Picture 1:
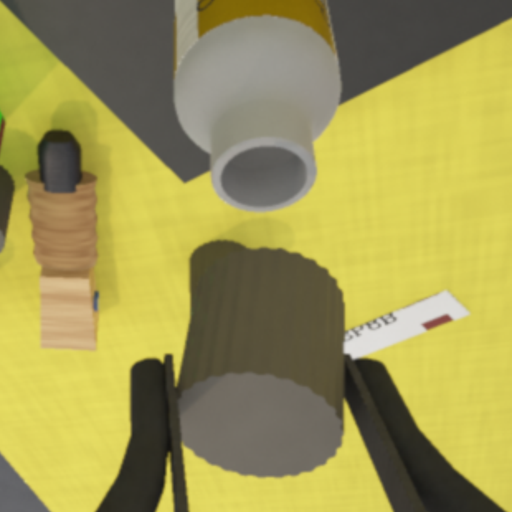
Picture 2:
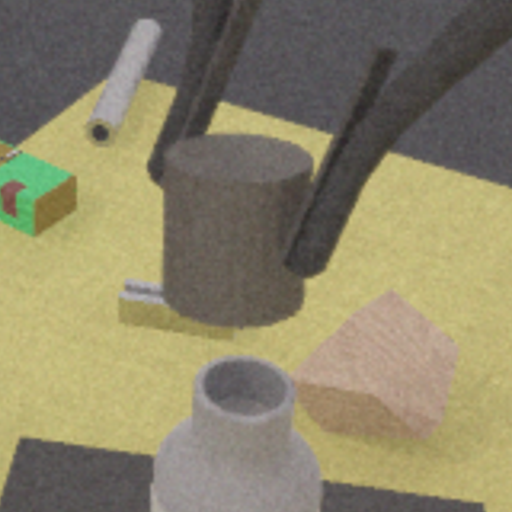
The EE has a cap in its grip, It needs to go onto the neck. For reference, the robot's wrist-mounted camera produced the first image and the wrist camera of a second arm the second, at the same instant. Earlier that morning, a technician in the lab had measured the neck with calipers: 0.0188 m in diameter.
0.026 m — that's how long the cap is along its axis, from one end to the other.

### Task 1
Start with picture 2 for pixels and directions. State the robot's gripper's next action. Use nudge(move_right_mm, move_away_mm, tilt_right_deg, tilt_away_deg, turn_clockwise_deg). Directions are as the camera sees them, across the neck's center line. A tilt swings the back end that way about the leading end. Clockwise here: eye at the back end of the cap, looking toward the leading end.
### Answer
nudge(3.4, 4.0, 2, -12, 0)

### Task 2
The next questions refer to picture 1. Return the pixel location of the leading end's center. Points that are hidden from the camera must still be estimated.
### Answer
(268, 302)

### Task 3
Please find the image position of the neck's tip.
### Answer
(263, 177)

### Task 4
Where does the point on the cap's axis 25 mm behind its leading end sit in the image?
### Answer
(256, 423)

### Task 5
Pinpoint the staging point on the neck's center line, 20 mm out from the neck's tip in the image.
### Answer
(271, 264)

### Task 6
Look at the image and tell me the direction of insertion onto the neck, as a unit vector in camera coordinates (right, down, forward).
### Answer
[0.05, -0.78, 0.63]

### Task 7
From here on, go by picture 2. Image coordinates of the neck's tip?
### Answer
(244, 386)

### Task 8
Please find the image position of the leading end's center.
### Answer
(232, 295)

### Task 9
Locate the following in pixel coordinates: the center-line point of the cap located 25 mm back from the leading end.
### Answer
(238, 161)

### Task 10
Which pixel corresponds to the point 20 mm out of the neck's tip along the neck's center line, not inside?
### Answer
(251, 301)

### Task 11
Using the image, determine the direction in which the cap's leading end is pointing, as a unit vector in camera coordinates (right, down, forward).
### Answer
[0.02, 0.94, 0.34]

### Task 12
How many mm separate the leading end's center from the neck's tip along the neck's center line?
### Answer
24 mm

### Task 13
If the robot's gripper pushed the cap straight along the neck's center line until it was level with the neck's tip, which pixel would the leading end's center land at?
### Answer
(224, 399)

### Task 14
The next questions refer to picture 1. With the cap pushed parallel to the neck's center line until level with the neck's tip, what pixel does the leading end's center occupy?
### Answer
(259, 198)
